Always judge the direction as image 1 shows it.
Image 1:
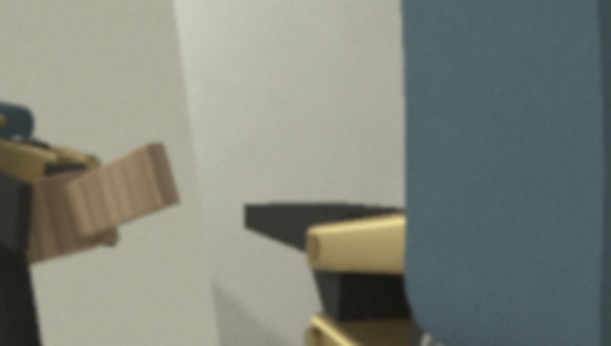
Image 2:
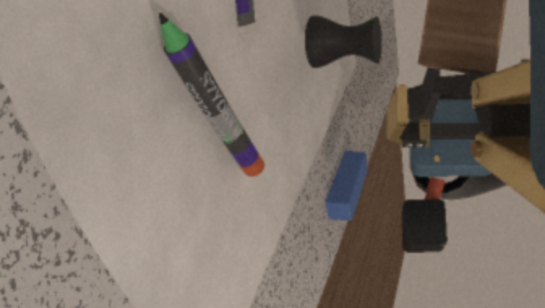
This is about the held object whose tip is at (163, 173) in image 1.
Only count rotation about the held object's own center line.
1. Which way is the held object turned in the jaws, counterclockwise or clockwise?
counterclockwise

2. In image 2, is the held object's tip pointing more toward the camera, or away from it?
away

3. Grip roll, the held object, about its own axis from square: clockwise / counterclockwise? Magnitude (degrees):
counterclockwise, 9.7°
